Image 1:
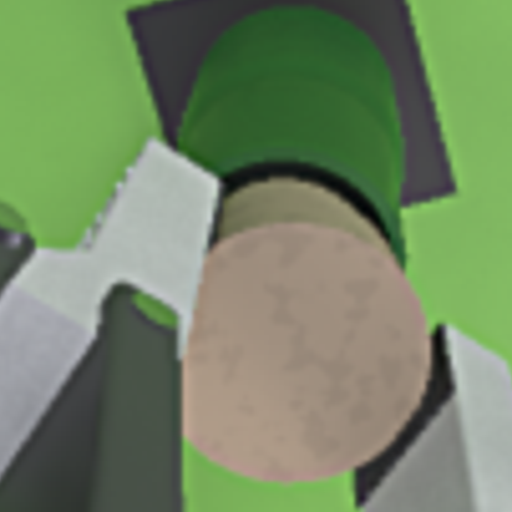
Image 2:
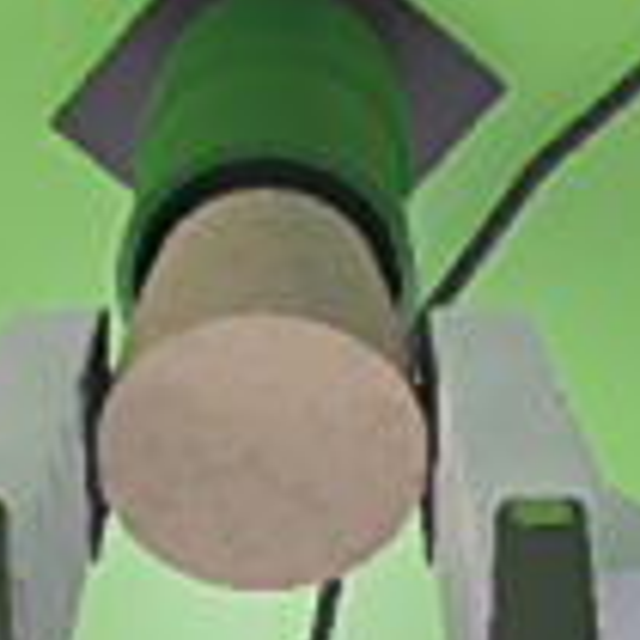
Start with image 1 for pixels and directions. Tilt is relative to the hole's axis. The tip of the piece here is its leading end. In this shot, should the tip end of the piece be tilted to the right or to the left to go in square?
It should be tilted to the right.

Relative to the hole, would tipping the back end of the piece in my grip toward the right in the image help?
No

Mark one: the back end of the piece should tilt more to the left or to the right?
left

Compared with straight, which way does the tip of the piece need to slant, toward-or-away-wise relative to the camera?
Toward the camera

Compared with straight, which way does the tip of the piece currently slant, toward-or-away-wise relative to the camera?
Away from the camera

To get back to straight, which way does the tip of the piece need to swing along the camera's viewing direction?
Toward the camera
